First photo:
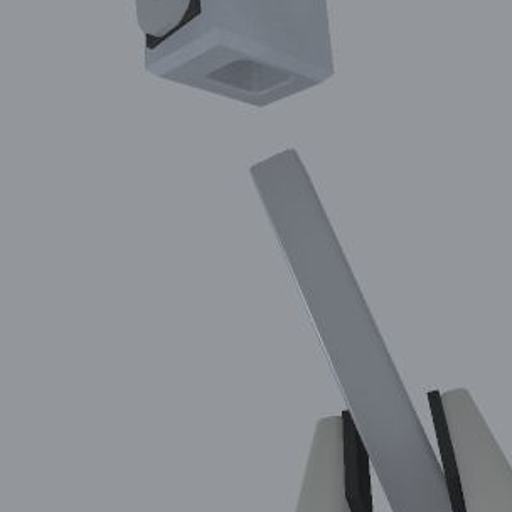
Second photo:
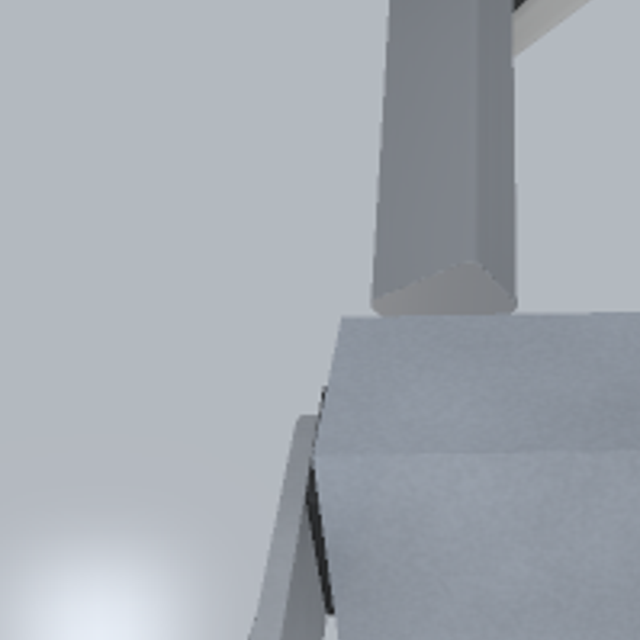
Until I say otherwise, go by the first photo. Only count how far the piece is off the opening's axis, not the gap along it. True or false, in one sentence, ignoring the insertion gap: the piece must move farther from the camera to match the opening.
False, it must not move farther from the camera.

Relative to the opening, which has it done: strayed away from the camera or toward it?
away

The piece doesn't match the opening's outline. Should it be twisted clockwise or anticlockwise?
anticlockwise

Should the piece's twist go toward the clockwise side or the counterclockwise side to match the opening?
counterclockwise

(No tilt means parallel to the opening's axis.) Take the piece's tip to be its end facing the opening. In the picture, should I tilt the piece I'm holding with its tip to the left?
No

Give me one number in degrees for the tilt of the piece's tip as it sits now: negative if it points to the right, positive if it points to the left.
+16°

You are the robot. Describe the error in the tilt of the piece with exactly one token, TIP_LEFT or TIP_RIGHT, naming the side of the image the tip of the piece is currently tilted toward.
TIP_LEFT

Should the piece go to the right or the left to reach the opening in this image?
The left

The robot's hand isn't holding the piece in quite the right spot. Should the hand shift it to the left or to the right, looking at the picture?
It should shift it to the left.

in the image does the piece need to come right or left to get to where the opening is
left

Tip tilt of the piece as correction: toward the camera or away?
As correction, the tip should be tilted 15° toward the camera.

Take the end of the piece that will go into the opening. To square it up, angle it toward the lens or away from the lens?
Toward the lens
